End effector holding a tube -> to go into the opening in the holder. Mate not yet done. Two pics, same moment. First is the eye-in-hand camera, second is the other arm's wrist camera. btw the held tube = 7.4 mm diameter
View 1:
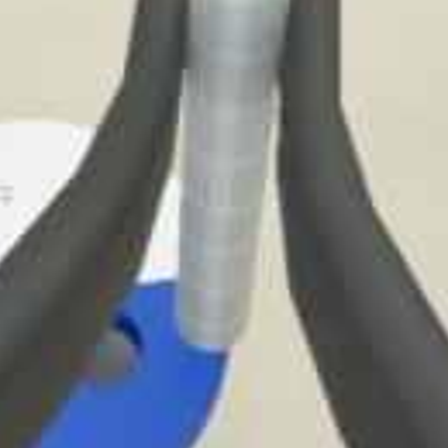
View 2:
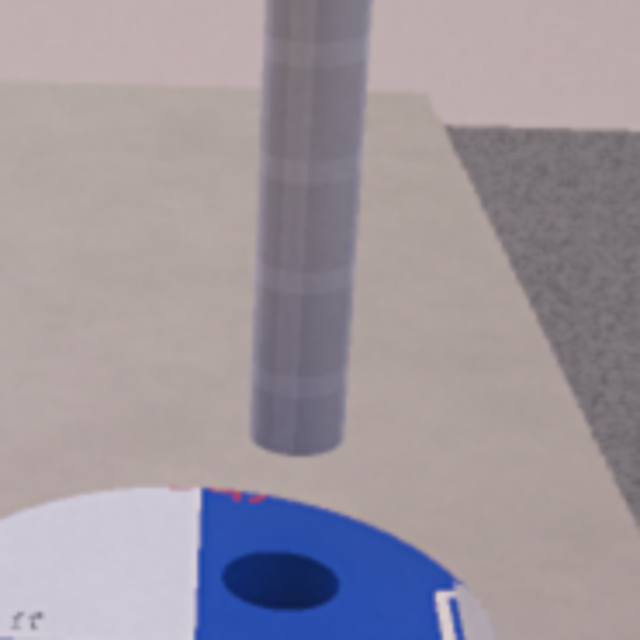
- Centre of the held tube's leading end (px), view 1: [211, 315]
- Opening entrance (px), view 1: [101, 347]
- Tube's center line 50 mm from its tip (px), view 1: [233, 60]
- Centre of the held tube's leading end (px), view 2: [296, 434]
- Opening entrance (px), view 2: [280, 580]
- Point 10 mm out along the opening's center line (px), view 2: [291, 461]
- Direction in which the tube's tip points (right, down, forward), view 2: [0.04, 0.87, 0.49]
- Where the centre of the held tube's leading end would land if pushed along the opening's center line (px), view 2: [289, 511]
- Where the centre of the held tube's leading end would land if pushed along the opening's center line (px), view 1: [207, 340]

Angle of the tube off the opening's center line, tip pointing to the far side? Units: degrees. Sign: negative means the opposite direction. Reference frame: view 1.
-2

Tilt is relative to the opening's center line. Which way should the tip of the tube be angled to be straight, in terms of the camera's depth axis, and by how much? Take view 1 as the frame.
Away from the camera, 2°

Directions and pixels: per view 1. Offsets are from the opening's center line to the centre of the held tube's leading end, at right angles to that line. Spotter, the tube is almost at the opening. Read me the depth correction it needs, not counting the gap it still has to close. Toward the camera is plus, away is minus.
+2 mm

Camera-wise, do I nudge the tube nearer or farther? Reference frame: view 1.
nearer

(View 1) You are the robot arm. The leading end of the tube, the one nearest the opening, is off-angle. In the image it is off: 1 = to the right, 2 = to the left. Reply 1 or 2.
1

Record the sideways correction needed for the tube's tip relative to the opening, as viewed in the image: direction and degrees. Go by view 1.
Left, 2°
